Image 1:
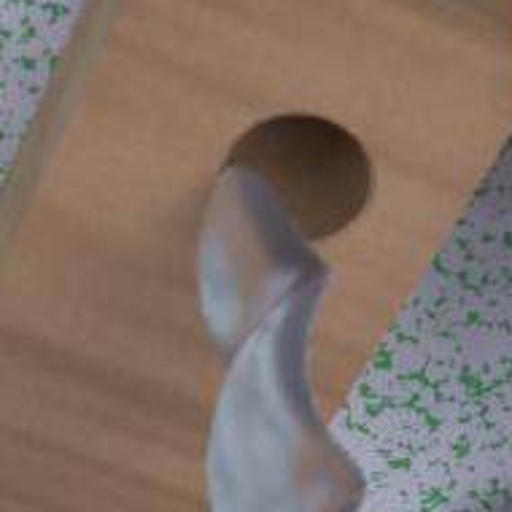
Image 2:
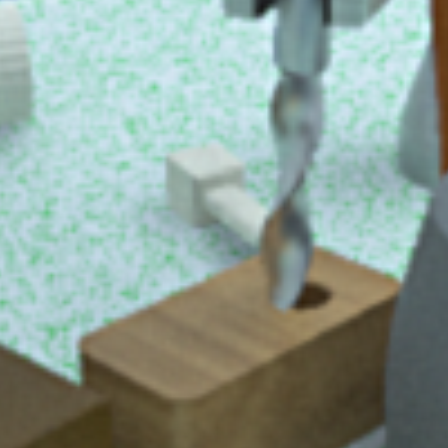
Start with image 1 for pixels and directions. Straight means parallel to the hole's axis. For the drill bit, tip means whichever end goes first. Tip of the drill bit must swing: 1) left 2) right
2

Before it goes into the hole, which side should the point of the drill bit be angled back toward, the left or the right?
It should be angled back toward the right.

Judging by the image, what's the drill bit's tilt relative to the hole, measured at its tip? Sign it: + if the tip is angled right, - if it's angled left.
-4.2°

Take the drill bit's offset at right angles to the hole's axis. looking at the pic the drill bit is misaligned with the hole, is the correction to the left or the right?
to the right

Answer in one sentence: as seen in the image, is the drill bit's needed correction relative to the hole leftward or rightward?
Its needed correction is rightward.

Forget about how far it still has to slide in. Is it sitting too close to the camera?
No

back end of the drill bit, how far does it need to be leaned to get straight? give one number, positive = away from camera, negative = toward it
+2.5°
